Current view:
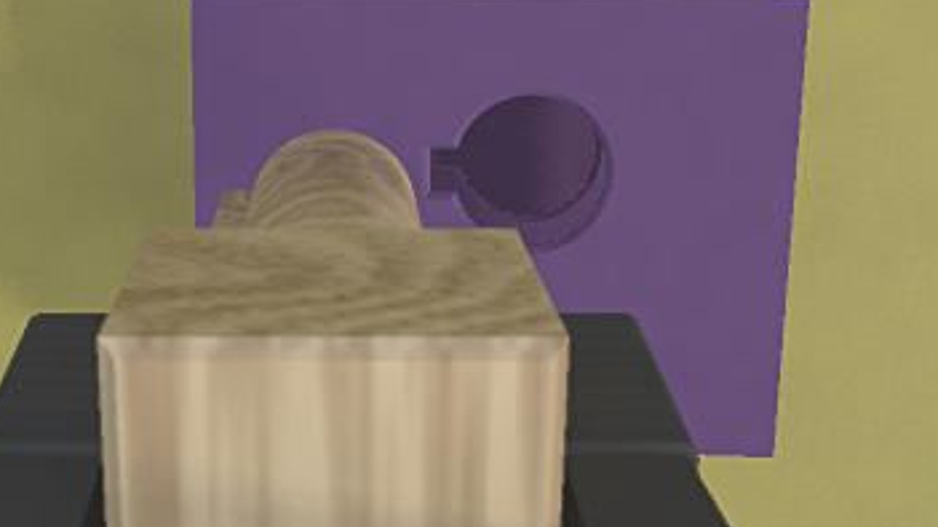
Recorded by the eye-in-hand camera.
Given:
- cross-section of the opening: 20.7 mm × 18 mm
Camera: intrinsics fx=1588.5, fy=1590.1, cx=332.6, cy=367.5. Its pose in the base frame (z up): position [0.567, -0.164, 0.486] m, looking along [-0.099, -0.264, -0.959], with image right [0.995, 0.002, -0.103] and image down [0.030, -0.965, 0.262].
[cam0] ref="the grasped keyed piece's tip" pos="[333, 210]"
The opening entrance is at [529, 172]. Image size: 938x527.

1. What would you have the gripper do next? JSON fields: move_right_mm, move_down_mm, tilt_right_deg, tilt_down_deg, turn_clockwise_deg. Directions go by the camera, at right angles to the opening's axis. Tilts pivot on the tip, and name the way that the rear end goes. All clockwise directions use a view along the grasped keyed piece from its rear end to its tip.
{"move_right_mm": 20.8, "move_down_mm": -0.9, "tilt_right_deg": -6, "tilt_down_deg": -3, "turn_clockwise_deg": 0}
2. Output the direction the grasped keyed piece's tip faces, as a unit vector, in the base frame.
[-0.10, 0.05, -0.99]
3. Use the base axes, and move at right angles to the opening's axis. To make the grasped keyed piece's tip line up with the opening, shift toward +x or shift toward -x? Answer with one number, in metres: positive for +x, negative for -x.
0.021
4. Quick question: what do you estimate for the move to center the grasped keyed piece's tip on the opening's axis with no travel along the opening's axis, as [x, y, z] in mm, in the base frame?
[20.8, 1.0, 0.0]
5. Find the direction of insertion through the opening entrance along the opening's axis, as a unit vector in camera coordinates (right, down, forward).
[0.10, -0.26, 0.96]
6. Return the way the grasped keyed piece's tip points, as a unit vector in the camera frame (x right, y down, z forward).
[0.00, -0.31, 0.95]
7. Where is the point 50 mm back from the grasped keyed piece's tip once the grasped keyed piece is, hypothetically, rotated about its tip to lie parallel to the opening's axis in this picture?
[263, 322]
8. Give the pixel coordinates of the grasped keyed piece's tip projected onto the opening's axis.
[533, 205]
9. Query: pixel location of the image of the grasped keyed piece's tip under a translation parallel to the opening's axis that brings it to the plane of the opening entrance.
[353, 177]
